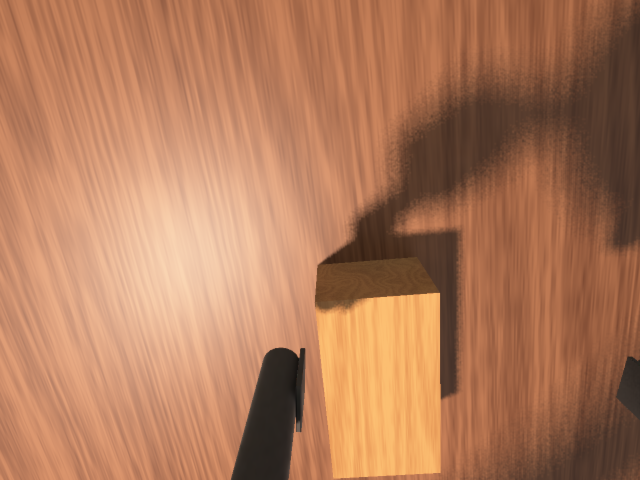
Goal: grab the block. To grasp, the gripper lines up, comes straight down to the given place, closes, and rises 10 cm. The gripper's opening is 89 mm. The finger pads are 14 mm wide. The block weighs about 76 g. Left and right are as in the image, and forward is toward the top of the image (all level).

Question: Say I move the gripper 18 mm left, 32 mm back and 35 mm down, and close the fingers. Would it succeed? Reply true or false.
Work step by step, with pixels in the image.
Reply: Open fingertips: [266, 384] and [492, 390]
Their height above the table: 30 mm
Way in: clear.
The fingers overlap it by 6 mm from their tips.
Width at the pads: 44 mm
Once gripped, the pads press on it about 5° from head-on.
Weight: about 76 g
Center of mass: [376, 364], 2 mm horizontally from the middle of where it's gripped
The pads can hold that.
Answer: true
